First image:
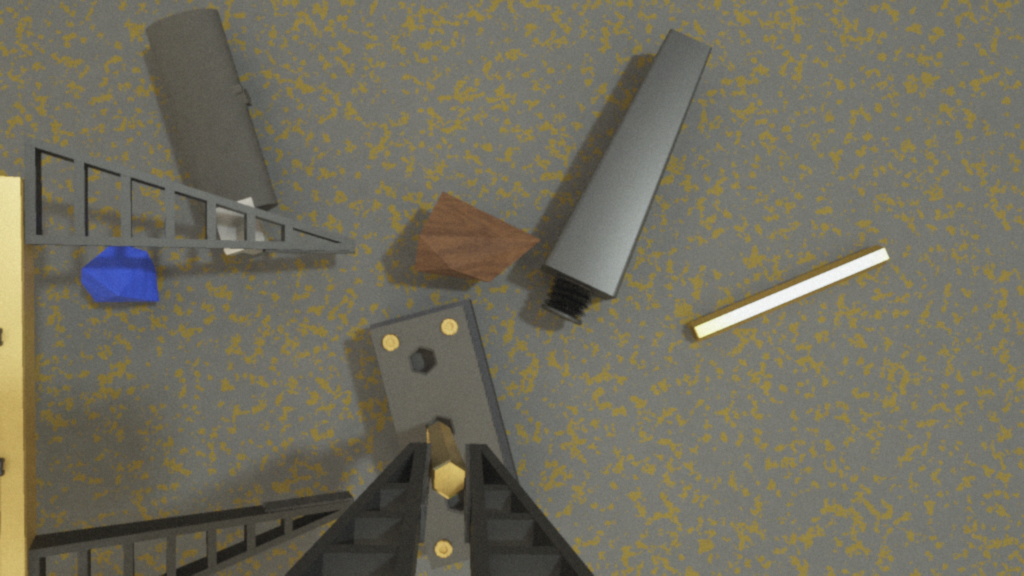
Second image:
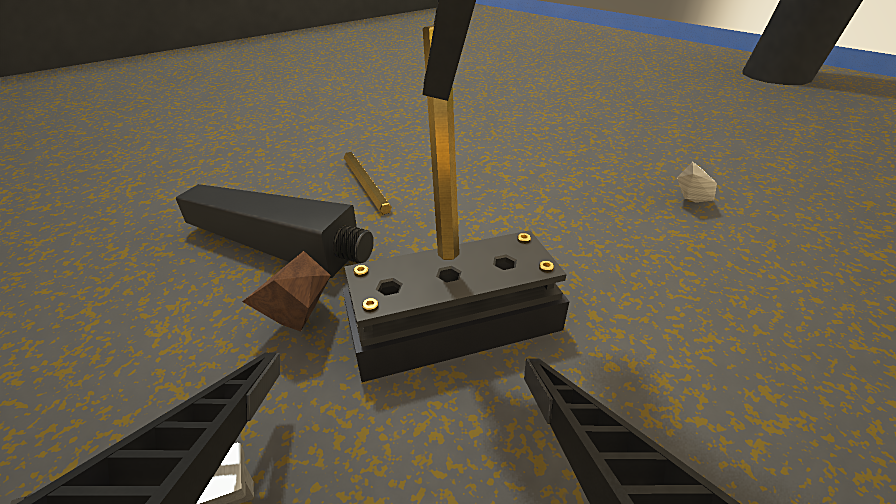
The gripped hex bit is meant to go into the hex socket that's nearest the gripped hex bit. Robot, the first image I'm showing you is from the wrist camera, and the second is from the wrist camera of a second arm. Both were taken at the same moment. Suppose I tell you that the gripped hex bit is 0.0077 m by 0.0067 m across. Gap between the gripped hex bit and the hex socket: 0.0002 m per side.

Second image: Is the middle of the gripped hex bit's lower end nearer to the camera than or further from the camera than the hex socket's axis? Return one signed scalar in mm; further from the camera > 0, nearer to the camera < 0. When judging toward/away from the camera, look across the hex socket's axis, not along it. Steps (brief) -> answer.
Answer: Leading end at [448, 255], hex socket at [448, 273]
Gap along the axis ≈ 8.4 mm
Pushed straight in, it lands at [448, 273]
Its miss has a component of 0.1 px further from the camera
Scale that way ≈ 1.74 px/mm
Offset = 0.1 / 1.74 = 0.1 mm
Final answer: +0.1

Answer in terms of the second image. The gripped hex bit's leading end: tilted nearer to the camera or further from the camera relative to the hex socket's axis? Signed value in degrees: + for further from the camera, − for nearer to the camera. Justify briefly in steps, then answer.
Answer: If it were straight, the gripped hex bit would be seen about 52° from end-on
It's seen about 59° from end-on
Its rear end leans 59 - 52 = 7° further from the camera, so its leading end points nearer to the camera
Final answer: -7

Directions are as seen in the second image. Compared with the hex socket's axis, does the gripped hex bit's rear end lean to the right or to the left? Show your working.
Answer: Leading end at [448, 255]
50 mm back along its center line: [441, 113]
If it were straight, that would be at [448, 120]
The difference has a component of 7.3 px to the left
At about 3.36 px/mm, that's 7.3 / 3.36 = 2.2 mm
Its rear end leans asin(2.2 / 50) = 3° that way, so its leading end points to the right
Final answer: left

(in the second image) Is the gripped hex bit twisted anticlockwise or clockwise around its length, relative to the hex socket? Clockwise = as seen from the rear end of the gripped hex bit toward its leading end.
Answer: clockwise
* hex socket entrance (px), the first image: [440, 429]
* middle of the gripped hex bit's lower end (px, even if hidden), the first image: [438, 433]
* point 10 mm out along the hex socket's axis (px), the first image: [437, 434]
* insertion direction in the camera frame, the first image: [-0.01, 0.05, 1.00]
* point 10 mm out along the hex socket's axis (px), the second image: [448, 252]
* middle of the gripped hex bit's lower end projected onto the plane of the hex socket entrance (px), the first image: [440, 429]

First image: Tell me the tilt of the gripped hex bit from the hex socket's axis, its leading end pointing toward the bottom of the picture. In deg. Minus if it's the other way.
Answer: +2

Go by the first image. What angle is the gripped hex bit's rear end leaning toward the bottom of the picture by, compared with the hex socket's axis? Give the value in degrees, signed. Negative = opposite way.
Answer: -2
